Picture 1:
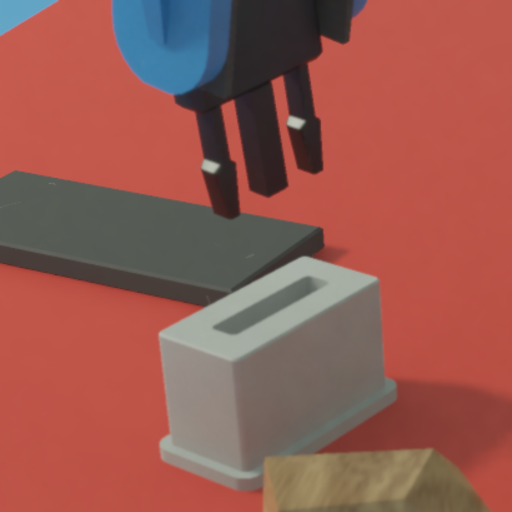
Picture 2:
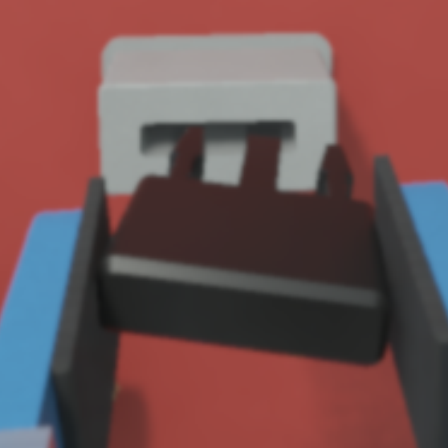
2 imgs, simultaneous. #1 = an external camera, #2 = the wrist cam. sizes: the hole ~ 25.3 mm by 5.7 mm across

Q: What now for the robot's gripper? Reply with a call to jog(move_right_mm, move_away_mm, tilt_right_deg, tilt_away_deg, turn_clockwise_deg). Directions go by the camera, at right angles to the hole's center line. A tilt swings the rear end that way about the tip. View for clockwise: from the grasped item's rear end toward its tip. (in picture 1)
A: jog(-1.2, -7.7, 4, 4, -6)
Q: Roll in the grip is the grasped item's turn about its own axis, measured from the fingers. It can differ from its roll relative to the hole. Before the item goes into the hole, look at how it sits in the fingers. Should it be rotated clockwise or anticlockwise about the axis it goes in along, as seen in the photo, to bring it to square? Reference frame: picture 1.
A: It should be rotated anticlockwise.
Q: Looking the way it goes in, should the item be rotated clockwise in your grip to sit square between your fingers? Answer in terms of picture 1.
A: No
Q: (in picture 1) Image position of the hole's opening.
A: (271, 304)
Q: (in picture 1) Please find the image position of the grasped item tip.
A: (269, 191)
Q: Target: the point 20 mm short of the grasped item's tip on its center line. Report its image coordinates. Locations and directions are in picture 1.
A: (251, 83)
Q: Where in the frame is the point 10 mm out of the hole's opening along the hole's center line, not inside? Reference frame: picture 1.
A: (267, 251)
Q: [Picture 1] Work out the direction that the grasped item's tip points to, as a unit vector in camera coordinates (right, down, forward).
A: [0.09, 0.84, 0.54]
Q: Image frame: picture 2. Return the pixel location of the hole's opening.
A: (218, 138)
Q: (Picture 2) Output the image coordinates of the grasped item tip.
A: (263, 151)
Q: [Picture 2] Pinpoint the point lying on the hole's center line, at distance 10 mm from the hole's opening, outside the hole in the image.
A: (218, 161)
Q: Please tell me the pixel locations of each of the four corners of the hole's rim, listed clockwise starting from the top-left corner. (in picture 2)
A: (139, 123), (296, 119), (296, 153), (140, 157)
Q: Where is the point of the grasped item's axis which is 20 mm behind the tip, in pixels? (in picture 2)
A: (254, 213)
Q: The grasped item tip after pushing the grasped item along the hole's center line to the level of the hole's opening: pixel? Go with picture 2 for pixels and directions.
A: (257, 110)
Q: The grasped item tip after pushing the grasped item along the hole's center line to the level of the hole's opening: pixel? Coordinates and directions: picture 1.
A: (277, 285)
